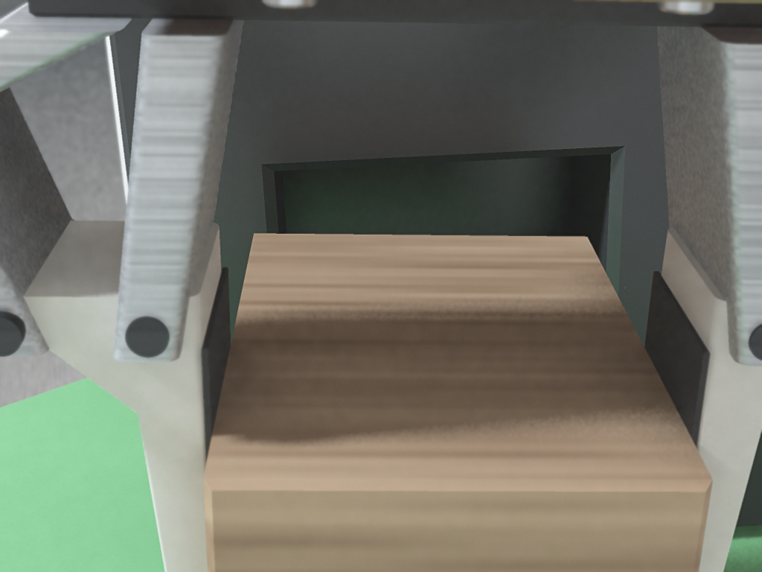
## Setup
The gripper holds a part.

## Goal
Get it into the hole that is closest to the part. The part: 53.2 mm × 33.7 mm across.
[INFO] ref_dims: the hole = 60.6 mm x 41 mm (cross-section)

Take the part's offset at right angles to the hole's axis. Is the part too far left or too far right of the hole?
left
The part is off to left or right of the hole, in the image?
Left
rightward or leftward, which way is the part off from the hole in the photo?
leftward
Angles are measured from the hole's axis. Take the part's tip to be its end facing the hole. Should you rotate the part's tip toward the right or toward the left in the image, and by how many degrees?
Toward the left, 1.7°
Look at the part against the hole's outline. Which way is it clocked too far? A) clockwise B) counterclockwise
A
